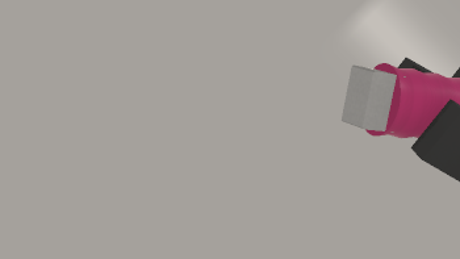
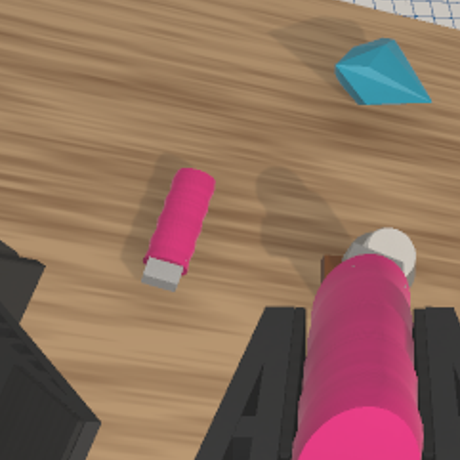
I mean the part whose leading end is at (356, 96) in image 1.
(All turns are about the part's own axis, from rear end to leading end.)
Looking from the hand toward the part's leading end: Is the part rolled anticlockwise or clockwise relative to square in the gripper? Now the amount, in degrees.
clockwise, 22.0 degrees

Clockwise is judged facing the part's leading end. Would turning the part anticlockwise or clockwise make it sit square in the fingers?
clockwise

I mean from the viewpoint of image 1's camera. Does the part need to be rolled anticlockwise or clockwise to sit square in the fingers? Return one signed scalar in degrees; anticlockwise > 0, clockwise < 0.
-22.0
